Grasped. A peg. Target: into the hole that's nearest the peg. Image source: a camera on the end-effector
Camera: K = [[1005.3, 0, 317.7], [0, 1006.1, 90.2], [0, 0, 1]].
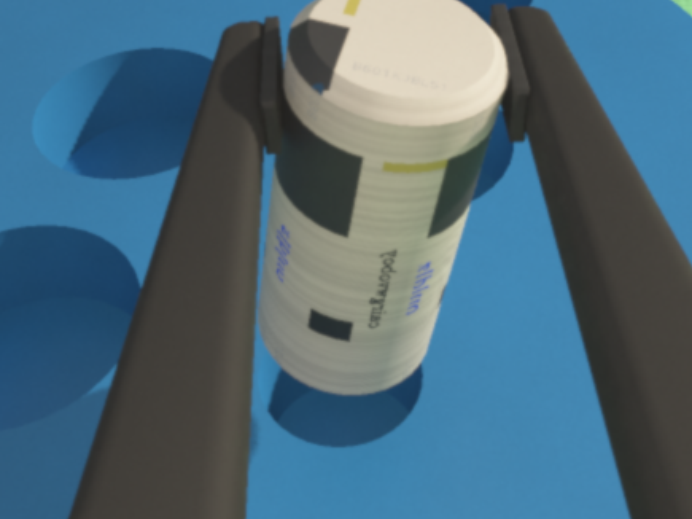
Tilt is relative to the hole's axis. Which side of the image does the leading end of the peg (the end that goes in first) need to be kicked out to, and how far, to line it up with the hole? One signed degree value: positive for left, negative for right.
-9.3°
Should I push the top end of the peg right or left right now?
Left
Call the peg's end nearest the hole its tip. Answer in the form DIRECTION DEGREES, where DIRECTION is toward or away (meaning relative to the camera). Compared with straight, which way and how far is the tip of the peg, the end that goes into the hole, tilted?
away 2.8
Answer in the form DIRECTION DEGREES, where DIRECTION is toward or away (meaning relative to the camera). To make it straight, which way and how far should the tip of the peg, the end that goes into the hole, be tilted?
toward 2.8
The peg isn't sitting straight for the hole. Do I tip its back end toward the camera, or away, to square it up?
Away
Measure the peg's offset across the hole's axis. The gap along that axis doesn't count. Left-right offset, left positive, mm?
-0.8 mm
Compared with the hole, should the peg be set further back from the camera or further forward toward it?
Further back
